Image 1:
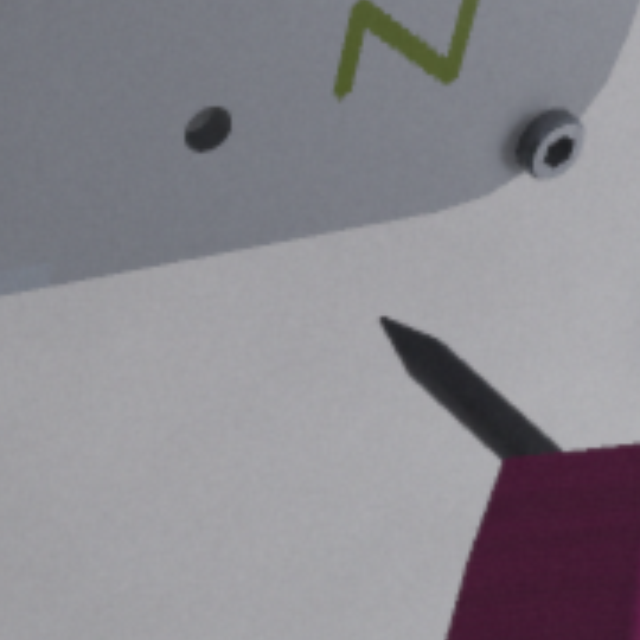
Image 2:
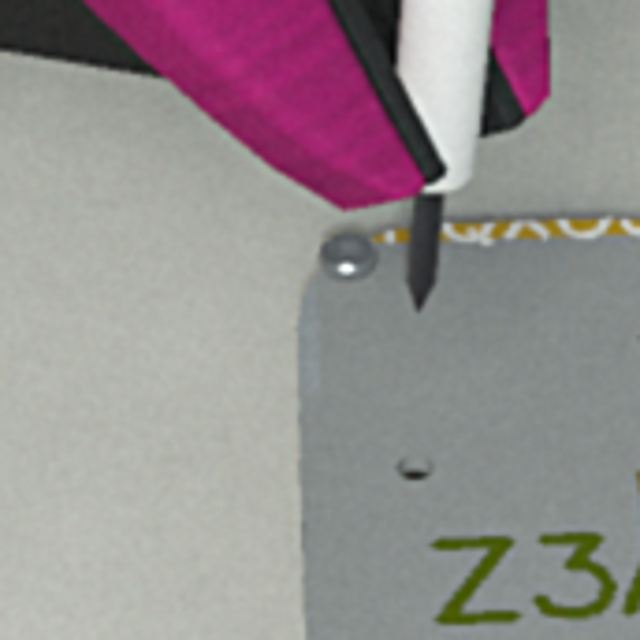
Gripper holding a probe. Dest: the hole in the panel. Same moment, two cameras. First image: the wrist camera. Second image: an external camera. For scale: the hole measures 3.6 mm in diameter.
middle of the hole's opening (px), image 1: (208, 129)
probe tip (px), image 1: (381, 318)
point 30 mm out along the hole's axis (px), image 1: (460, 410)
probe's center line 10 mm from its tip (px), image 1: (482, 410)
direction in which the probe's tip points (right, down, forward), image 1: [-0.67, -0.61, 0.42]
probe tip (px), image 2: (418, 311)
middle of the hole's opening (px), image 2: (415, 466)
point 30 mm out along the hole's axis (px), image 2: (417, 240)
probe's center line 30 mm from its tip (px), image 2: (440, 81)
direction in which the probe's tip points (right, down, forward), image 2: [-0.14, 0.74, 0.65]
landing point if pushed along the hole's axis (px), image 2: (416, 467)
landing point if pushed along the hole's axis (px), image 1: (210, 127)
